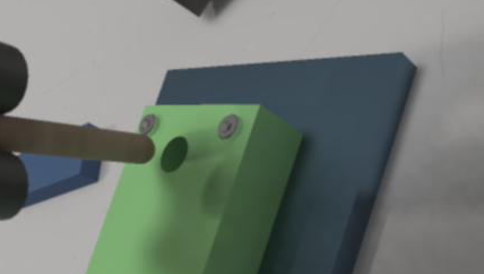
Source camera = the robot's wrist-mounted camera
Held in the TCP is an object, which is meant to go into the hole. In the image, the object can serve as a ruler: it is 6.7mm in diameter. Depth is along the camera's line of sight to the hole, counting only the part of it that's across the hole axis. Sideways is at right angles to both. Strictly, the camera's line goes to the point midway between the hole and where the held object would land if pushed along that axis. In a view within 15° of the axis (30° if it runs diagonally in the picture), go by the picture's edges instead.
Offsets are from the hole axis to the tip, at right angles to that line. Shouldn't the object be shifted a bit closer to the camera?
Yes

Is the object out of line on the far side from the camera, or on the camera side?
On the far side from the camera, 3.6 mm.

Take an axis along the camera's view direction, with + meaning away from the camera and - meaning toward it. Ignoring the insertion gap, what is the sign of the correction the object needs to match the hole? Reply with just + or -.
-

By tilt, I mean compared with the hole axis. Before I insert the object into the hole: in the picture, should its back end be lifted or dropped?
Lifted

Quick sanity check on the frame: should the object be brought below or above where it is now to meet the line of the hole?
Above

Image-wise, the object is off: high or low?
Low

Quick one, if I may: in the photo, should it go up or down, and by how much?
Up, 1.6 mm

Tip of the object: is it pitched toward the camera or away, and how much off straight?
Away, 8.2°
